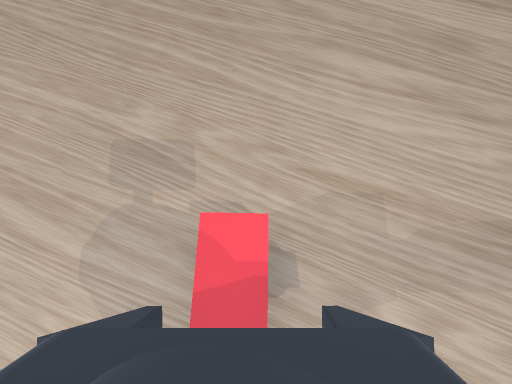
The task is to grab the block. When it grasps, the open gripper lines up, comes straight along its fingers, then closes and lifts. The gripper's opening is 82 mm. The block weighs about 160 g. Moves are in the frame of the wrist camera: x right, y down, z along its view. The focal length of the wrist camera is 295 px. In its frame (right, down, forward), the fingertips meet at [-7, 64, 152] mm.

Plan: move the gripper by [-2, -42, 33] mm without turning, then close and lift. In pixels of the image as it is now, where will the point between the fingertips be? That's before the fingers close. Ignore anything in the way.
[241, 227]

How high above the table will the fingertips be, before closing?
45 mm

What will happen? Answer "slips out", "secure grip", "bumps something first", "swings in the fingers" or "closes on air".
secure grip

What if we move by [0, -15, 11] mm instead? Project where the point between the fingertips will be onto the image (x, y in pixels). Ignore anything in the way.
[242, 280]

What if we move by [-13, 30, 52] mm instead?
[227, 328]

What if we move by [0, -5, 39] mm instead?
[244, 283]

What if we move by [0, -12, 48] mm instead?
[245, 268]

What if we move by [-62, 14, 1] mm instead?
[123, 341]

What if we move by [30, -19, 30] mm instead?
[292, 264]

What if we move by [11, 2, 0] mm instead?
[262, 320]
